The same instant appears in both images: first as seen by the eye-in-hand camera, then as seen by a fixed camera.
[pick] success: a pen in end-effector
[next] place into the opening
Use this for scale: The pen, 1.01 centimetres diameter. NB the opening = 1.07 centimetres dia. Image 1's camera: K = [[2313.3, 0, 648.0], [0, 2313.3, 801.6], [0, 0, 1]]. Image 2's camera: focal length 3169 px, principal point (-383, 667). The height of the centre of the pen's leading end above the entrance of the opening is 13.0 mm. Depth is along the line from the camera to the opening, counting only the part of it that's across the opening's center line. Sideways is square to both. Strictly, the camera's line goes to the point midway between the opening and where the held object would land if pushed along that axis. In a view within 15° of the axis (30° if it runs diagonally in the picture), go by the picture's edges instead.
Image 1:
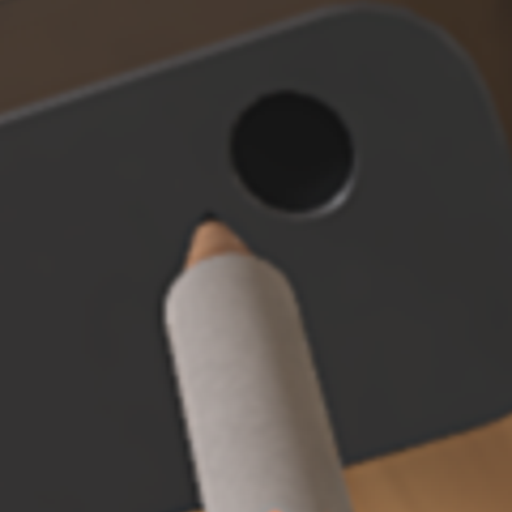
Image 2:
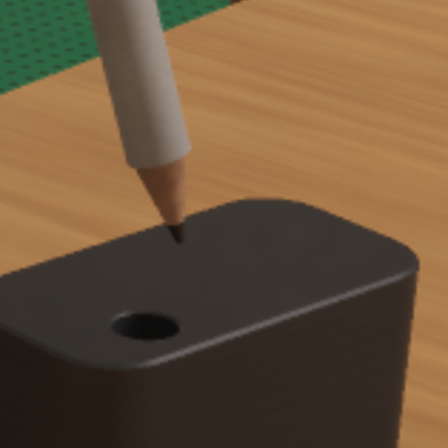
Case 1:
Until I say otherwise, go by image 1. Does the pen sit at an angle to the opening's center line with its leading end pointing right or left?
Left

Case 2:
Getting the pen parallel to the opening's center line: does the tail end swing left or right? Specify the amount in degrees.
16.9° left

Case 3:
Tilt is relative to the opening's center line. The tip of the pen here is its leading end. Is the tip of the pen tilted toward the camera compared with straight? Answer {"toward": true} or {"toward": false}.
{"toward": true}

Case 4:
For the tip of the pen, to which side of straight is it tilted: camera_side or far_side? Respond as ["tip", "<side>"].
["tip", "camera_side"]

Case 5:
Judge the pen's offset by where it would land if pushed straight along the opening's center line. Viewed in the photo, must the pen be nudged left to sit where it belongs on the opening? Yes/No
No

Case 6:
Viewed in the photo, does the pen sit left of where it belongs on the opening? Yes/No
Yes

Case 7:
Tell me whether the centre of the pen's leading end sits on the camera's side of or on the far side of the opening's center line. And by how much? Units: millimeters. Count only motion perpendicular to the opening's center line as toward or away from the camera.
3 mm to the far side
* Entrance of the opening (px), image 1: (292, 155)
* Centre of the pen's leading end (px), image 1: (208, 216)
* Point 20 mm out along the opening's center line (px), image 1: (263, 237)
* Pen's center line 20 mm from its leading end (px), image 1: (239, 346)
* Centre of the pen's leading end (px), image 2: (180, 243)
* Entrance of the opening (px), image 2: (145, 325)
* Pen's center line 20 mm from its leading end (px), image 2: (151, 124)
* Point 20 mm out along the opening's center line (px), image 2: (154, 207)
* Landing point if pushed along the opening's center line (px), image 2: (174, 318)
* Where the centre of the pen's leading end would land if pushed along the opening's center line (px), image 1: (229, 164)
